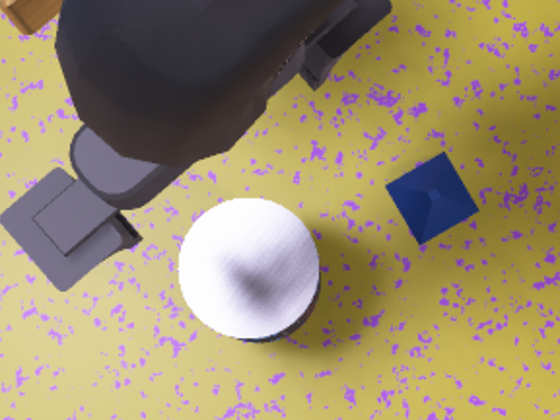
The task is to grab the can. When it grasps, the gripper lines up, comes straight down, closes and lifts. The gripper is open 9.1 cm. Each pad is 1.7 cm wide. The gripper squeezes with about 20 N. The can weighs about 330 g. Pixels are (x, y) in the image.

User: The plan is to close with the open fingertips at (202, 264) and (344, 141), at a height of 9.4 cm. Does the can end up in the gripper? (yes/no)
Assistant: no
